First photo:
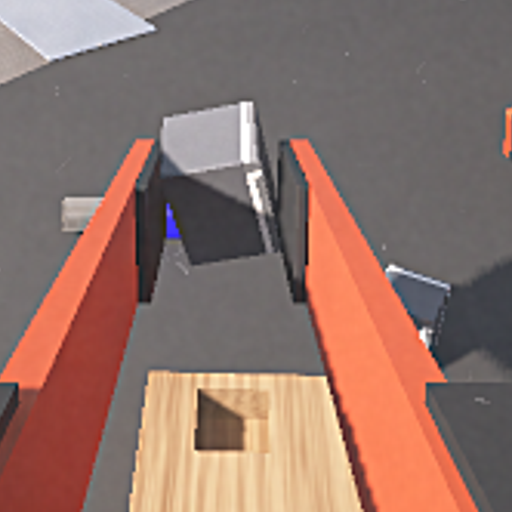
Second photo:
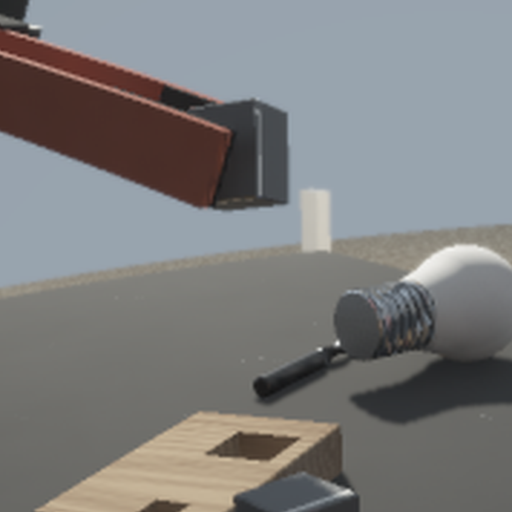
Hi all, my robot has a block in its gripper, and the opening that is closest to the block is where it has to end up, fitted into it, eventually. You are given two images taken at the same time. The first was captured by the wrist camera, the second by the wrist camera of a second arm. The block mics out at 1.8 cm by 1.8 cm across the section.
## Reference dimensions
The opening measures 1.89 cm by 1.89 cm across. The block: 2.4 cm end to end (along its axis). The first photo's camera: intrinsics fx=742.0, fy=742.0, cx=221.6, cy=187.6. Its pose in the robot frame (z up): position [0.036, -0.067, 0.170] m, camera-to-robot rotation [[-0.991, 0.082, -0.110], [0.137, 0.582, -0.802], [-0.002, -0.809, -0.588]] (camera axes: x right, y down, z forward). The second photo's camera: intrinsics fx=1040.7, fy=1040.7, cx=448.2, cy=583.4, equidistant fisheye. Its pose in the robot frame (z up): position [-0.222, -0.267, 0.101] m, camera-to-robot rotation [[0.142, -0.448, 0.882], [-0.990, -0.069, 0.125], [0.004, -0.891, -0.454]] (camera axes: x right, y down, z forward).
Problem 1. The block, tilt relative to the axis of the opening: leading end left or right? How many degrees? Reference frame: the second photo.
1.2 degrees left
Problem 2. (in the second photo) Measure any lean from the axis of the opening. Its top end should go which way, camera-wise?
Toward the camera.
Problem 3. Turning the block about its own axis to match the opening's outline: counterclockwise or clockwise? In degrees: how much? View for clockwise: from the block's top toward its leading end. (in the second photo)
1.9 degrees clockwise
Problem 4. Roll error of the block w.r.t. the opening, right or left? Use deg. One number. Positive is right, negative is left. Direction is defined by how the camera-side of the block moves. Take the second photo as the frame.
1.9
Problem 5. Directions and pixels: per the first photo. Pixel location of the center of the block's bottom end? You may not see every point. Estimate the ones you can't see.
[235, 228]
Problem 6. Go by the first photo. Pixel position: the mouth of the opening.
[233, 419]
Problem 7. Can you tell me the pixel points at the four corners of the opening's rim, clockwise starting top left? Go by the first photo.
[198, 388], [270, 389], [271, 453], [193, 450]
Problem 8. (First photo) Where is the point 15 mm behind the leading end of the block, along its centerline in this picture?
[218, 172]
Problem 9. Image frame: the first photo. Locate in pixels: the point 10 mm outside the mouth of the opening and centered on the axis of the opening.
[233, 393]
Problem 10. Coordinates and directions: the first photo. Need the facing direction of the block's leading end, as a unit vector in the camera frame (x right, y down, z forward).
[0.22, 0.73, 0.64]
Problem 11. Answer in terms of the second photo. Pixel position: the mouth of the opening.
[252, 446]
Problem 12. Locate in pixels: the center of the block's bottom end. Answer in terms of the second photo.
[239, 204]
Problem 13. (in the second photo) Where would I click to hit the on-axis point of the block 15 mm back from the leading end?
[238, 144]
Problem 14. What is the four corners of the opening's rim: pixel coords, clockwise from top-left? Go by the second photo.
[202, 454], [238, 431], [301, 437], [268, 462]
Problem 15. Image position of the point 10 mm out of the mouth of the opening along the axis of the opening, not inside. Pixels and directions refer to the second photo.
[250, 409]
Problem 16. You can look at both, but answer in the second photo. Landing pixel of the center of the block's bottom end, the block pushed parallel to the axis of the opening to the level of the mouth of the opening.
[252, 446]
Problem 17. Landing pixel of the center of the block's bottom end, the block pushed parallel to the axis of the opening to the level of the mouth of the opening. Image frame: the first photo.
[233, 419]
